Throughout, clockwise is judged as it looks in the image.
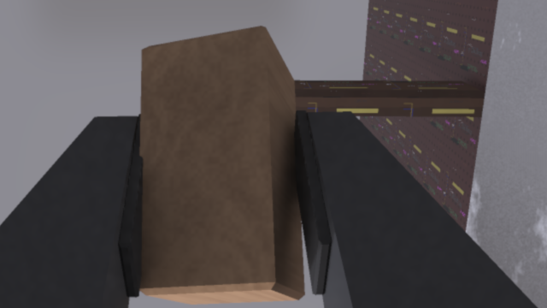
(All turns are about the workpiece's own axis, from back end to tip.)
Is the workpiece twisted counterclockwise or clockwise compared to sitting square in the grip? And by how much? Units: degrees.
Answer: Counterclockwise, 17.8 degrees

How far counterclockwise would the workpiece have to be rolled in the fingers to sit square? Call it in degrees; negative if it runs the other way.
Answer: -17.8
